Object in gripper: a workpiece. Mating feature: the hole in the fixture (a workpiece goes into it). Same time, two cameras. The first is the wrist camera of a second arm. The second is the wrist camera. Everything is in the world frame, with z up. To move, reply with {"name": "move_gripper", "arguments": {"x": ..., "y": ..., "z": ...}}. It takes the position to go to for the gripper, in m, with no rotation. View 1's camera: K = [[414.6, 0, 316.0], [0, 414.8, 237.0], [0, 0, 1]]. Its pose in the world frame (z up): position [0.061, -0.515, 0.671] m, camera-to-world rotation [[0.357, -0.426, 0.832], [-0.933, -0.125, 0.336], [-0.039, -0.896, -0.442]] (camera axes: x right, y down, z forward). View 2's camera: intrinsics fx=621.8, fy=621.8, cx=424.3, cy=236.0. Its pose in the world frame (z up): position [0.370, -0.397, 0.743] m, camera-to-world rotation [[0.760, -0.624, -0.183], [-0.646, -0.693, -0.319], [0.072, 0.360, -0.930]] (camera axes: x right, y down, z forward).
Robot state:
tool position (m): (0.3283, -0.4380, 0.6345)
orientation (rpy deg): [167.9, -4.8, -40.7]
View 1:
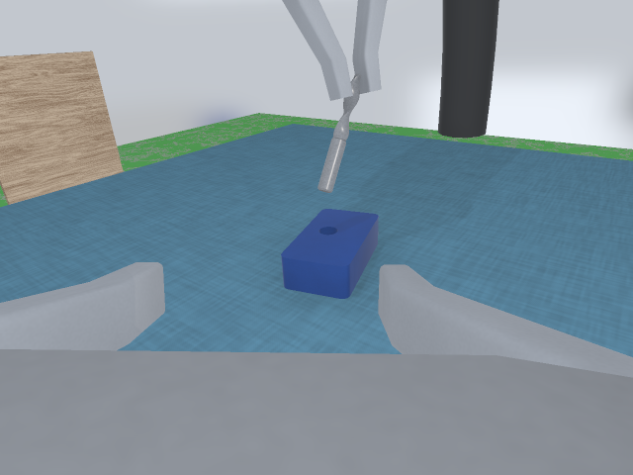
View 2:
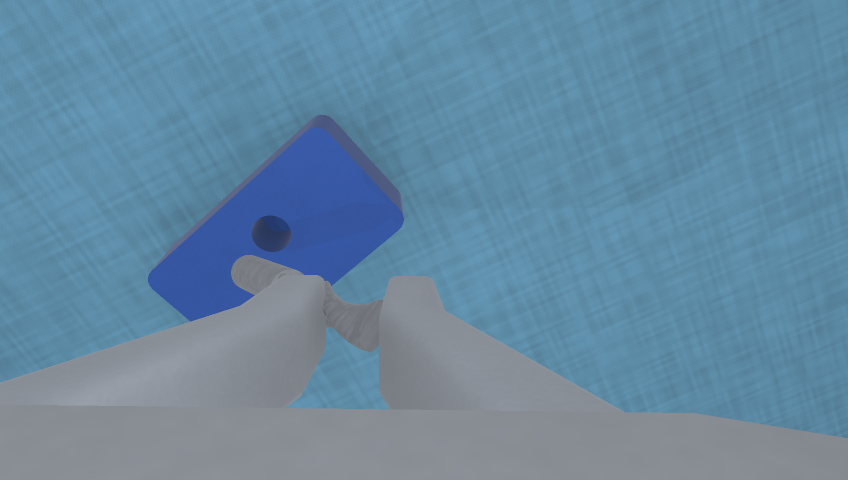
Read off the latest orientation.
[167.9, -4.8, -40.7]

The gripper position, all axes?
(0.3283, -0.4380, 0.6345)

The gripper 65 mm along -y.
{"name": "move_gripper", "arguments": {"x": 0.3283, "y": -0.5030, "z": 0.6345}}
